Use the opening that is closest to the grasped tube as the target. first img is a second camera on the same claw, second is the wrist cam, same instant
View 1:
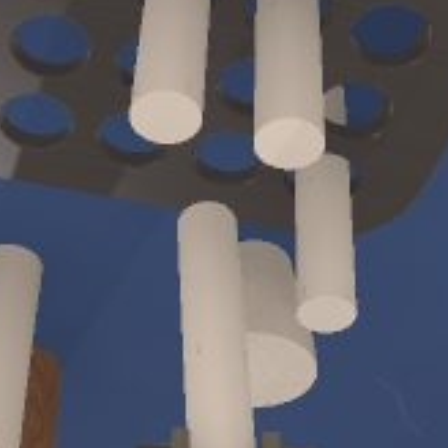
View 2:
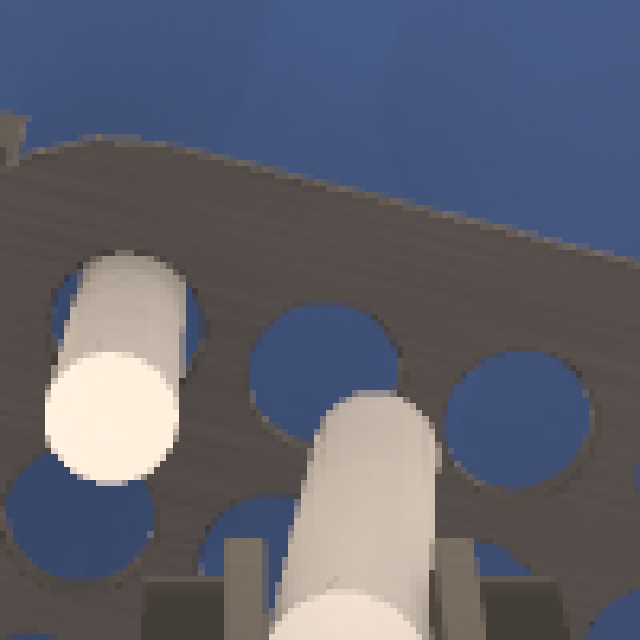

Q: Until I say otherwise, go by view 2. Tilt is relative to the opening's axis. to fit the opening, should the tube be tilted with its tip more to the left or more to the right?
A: left
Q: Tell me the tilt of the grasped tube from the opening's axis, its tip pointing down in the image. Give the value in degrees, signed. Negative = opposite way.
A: 1
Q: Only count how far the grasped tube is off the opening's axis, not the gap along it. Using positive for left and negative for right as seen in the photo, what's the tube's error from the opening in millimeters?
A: -3.1 mm
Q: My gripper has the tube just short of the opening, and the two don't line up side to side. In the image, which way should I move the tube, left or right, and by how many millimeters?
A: Left, 3.1 mm
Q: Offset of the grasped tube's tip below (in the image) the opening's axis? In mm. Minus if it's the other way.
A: 1.8
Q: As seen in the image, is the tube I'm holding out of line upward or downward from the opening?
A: downward
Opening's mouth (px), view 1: [229, 159]
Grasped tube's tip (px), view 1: [206, 219]
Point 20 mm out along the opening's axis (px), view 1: [225, 250]
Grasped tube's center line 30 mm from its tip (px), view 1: [217, 381]
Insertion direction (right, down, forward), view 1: [0.03, -0.86, 0.51]
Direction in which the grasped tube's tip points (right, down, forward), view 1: [-0.06, -0.87, 0.49]
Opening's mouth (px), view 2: [324, 378]
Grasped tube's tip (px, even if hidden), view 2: [375, 450]
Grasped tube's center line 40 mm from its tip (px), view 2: [353, 608]
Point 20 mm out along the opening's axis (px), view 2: [335, 442]
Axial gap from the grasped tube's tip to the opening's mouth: 15.2 mm
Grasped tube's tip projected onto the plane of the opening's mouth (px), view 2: [364, 401]
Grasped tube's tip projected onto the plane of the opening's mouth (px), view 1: [210, 151]
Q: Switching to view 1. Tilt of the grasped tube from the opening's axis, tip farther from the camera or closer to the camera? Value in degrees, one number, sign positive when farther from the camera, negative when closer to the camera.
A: -1
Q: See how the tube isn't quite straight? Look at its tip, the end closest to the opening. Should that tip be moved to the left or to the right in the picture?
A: Right
